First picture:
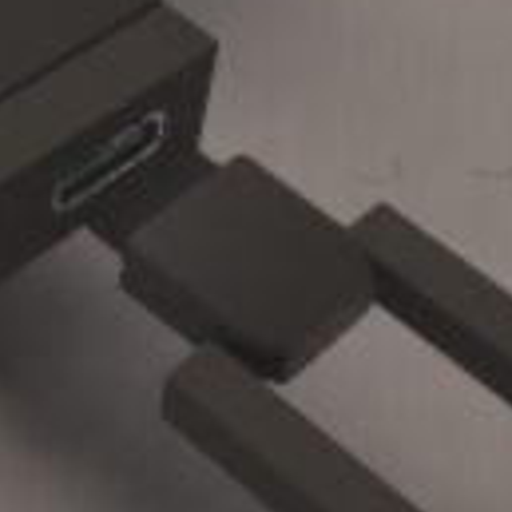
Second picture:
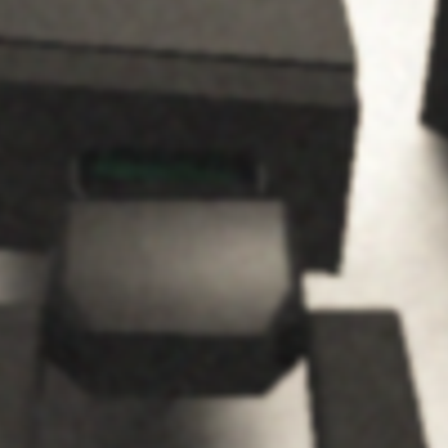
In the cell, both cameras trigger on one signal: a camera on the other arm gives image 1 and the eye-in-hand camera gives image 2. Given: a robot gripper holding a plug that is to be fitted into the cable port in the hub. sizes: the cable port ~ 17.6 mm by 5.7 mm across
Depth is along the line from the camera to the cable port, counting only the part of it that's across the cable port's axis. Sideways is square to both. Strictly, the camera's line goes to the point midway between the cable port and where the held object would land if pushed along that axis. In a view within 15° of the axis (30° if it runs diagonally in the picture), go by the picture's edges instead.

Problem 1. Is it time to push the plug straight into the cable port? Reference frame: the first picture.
Not yet. Roll the plug 4° clockwise, as seen from its rear end. Move the plug 1 mm toward the camera. Then push it straight in.
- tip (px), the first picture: [134, 182]
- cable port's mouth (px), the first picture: [109, 161]
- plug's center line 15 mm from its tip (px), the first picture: [230, 255]
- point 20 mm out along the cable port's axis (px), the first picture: [235, 259]
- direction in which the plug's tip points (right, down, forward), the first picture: [-0.70, -0.48, 0.53]
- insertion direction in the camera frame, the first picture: [-0.69, -0.48, 0.54]
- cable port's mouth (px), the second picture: [167, 178]
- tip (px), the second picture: [173, 204]
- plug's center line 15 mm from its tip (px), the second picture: [174, 279]
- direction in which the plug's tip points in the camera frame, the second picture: [0.03, -0.41, 0.91]
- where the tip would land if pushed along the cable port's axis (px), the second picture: [173, 188]
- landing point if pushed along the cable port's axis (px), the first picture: [112, 164]
